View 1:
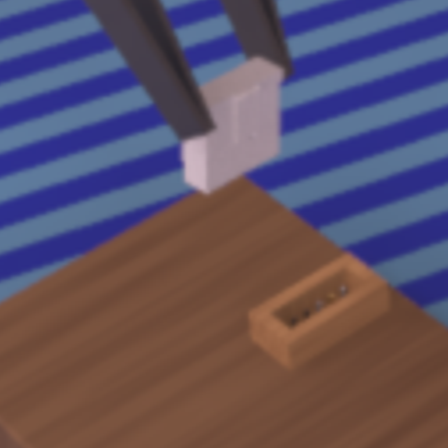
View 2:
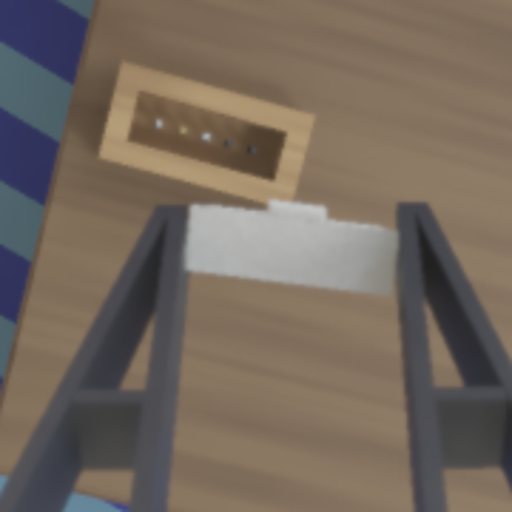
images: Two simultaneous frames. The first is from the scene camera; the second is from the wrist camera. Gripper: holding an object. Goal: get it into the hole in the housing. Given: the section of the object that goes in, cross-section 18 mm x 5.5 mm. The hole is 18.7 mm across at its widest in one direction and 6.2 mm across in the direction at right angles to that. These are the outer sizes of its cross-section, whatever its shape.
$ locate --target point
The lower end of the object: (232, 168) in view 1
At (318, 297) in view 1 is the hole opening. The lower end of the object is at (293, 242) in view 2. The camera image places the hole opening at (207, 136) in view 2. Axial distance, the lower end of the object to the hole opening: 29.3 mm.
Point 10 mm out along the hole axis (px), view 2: (213, 135)
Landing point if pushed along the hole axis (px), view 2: (263, 229)
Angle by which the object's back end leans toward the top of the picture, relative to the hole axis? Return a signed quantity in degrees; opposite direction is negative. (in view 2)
1
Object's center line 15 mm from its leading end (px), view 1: (231, 89)
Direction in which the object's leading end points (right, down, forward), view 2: [0.04, -0.19, 0.98]
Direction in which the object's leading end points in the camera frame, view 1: [-0.03, 0.68, 0.73]
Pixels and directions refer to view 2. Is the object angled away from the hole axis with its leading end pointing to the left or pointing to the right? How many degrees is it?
Right, 8°
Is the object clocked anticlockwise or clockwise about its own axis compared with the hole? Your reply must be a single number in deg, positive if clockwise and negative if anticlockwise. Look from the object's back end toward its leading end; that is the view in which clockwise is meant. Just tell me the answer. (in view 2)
-8
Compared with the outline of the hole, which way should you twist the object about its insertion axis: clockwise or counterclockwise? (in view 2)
Twist it clockwise.
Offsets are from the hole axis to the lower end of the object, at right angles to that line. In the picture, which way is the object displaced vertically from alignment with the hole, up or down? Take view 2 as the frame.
Down
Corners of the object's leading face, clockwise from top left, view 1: (184, 182), (256, 143), (279, 154), (207, 194)
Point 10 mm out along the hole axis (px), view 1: (314, 255)
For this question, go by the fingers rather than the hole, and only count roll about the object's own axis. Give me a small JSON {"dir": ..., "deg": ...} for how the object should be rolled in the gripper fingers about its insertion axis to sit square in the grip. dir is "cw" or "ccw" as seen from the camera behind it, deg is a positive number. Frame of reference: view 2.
{"dir": "ccw", "deg": 8}
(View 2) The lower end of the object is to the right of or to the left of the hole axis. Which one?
Right
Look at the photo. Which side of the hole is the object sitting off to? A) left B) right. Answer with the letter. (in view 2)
B
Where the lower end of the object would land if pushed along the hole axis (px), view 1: (248, 297)
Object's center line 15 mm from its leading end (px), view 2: (291, 250)
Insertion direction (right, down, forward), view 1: [0.06, 0.60, 0.80]
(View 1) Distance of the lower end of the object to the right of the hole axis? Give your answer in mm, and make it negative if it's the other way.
-13.1
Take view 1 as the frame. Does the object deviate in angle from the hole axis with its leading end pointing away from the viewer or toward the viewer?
Toward
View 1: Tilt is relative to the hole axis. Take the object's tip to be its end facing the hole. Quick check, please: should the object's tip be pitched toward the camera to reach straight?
No
